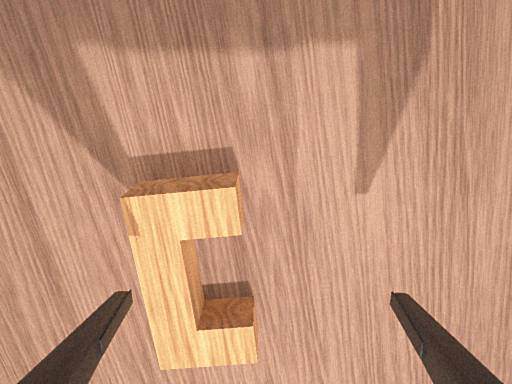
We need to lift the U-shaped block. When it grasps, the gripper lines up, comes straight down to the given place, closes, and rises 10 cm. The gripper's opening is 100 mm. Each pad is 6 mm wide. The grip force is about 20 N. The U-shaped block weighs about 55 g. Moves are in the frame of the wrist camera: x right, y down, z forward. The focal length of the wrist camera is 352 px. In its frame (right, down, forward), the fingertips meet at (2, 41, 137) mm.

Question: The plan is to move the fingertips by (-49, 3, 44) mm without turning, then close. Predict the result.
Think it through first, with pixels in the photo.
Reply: Open fingertips: (68, 277) and (262, 278)
Their height above the table: 15 mm
Way in: clear.
The fingers overlap it by 10 mm from their tips.
Width at the pads: 23 mm
Once gripped, the pads press on it about 5° from head-on.
Weight: about 55 g
Center of mass: (189, 273), 9 mm horizontally from the middle of where it's gripped
The pads can hold that.
Answer: It's held firmly, and lifts cleanly.
